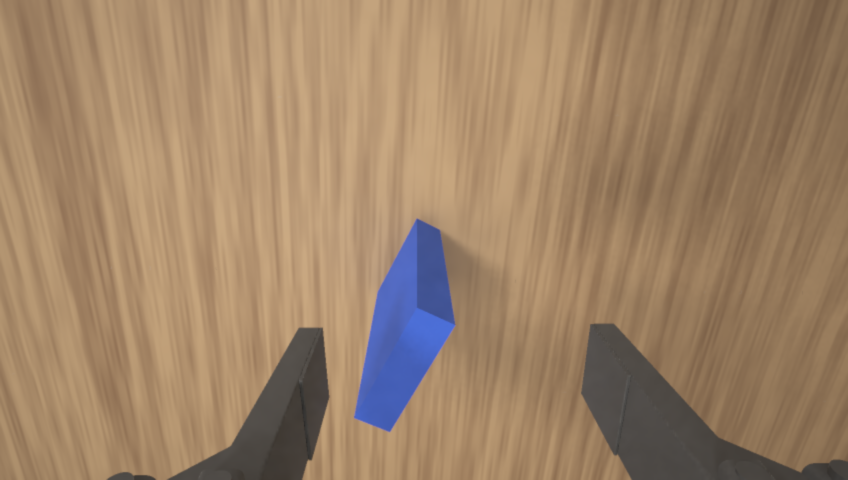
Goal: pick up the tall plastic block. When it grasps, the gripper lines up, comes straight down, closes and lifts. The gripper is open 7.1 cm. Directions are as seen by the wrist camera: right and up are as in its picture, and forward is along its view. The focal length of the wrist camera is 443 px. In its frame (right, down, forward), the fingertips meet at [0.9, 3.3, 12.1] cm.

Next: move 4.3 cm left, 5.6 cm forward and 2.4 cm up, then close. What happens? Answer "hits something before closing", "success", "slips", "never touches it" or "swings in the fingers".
hits something before closing

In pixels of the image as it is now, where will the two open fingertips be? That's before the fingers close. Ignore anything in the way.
[250, 263] and [427, 261]

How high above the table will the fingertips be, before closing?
6.0 cm
